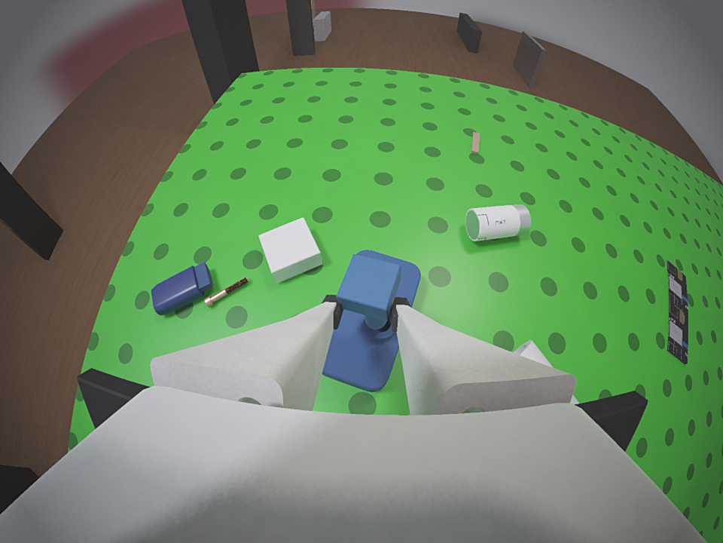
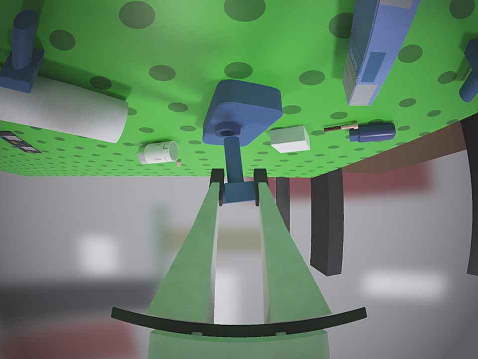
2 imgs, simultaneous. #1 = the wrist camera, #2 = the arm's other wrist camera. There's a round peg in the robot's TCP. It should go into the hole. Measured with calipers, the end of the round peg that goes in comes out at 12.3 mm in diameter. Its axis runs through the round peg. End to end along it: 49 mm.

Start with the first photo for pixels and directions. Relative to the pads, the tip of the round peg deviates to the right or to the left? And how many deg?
Right, 6 degrees
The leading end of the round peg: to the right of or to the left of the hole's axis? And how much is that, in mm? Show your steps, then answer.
Tip at (376, 319), hole at (380, 322)
Gap along the axis ≈ 4.5 mm
Pushed straight in, it lands at (375, 321)
Its miss has a component of 5.1 px to the left
Scale that way ≈ 1.69 px/mm
Offset = 5.1 / 1.69 = 3.0 mm
Final answer: Left, 3.0 mm
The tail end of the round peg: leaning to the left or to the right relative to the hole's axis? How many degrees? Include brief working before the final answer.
Tip at (376, 319)
30 mm back along its center line: (372, 298)
If it were straight, that would be at (378, 299)
The difference has a component of 6.6 px to the left
At about 2.05 px/mm, that's 6.6 / 2.05 = 3.2 mm
Its tail end leans asin(3.2 / 30) = 6° that way, so its tip points to the right
Final answer: Left, 6 degrees
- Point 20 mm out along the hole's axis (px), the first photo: (383, 310)
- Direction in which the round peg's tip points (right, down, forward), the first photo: [0.11, 0.49, 0.87]
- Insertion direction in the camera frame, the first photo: [0.00, 0.47, 0.88]
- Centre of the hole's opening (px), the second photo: (227, 133)
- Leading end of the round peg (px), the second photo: (231, 139)
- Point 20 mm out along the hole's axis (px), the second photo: (227, 158)
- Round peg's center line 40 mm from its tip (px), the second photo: (236, 190)
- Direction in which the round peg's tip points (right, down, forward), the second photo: [-0.11, -0.99, 0.12]
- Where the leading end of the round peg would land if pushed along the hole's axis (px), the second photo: (231, 133)
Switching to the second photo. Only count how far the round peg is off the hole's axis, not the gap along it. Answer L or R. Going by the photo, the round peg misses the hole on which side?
R
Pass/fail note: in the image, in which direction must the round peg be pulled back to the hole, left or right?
Left
